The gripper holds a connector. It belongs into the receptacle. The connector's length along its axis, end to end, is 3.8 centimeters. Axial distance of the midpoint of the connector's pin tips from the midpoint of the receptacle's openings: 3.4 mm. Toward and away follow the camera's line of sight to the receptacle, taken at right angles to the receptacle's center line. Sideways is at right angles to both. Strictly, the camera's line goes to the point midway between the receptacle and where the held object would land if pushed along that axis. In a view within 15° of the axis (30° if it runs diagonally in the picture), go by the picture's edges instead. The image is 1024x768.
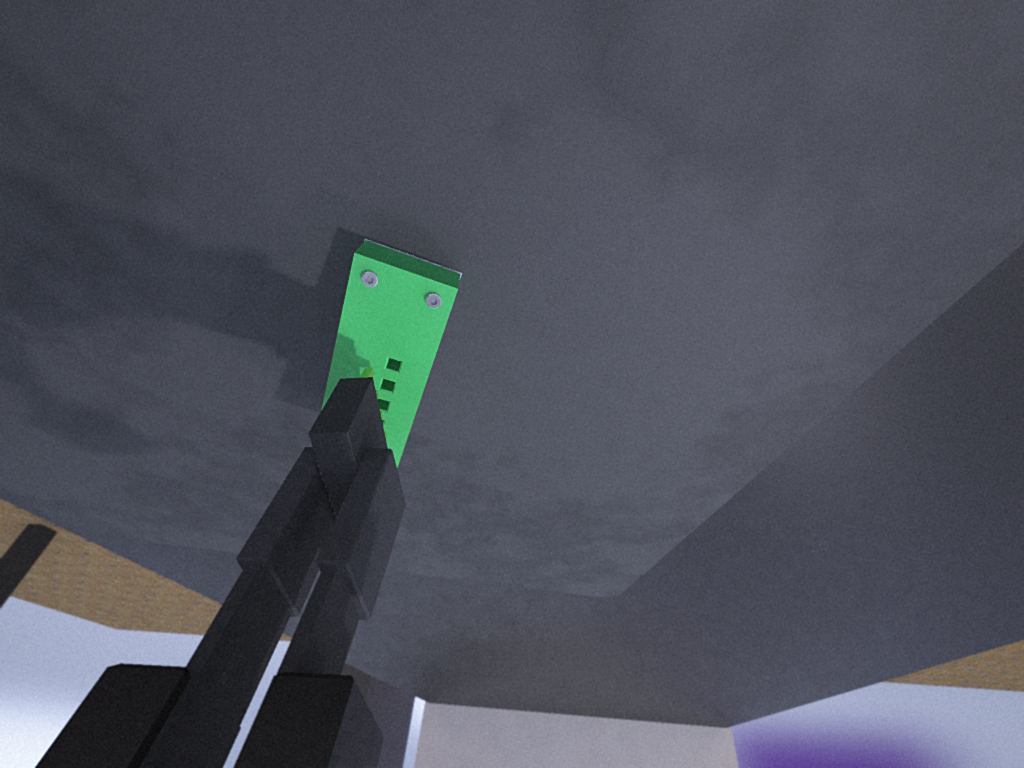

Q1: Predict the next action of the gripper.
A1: Roll the connector 23° clockwise, as seen from its tail end. Move the connector 1.3 mm toward the viewer. Then guide it straight in.
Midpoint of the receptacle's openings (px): (381, 405)
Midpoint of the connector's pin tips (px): (378, 414)
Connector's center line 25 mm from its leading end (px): (359, 465)
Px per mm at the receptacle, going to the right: 3.1
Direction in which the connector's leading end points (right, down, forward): [-0.04, -0.50, 0.87]
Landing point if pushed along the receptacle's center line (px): (381, 408)
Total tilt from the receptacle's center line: 2°
